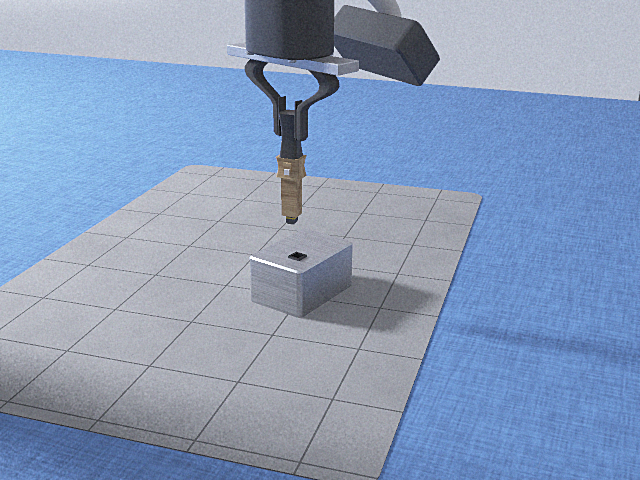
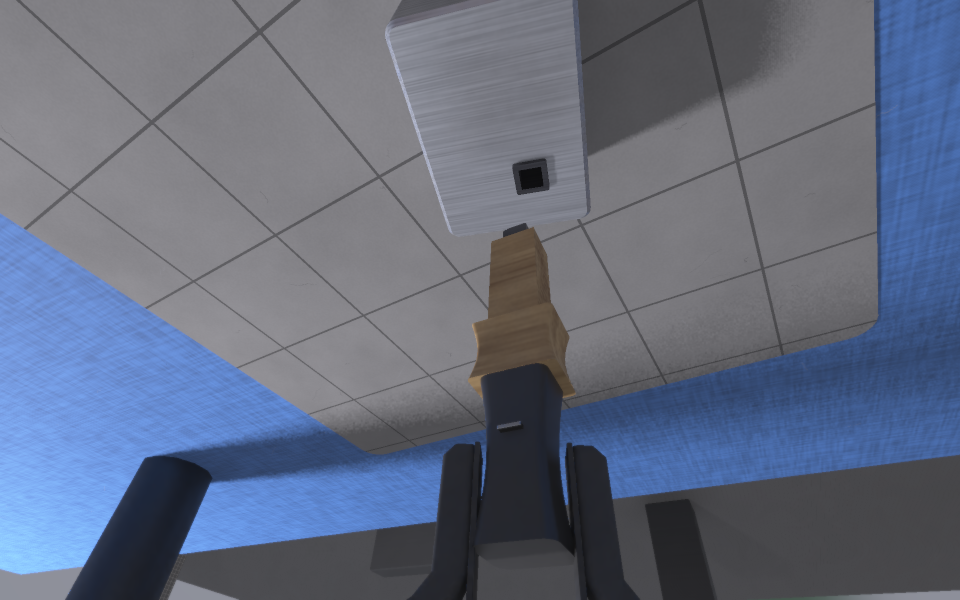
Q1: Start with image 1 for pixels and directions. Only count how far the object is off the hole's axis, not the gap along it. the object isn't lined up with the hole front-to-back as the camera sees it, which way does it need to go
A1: forward, toward the camera

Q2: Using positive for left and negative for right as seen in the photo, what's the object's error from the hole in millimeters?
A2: +3.3 mm

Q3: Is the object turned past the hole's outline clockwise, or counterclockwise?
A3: counterclockwise

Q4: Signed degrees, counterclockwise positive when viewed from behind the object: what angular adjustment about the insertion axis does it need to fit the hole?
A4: -13

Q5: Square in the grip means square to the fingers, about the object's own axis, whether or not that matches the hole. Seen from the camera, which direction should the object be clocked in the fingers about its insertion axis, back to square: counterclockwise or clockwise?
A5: clockwise

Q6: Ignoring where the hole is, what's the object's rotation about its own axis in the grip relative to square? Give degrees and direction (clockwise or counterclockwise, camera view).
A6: 21° counterclockwise
